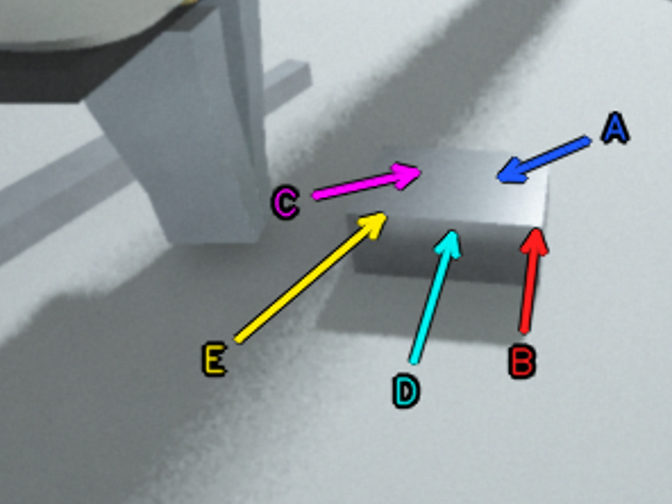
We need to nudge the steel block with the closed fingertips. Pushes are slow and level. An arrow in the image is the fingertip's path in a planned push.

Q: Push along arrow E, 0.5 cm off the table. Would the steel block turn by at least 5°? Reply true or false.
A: true
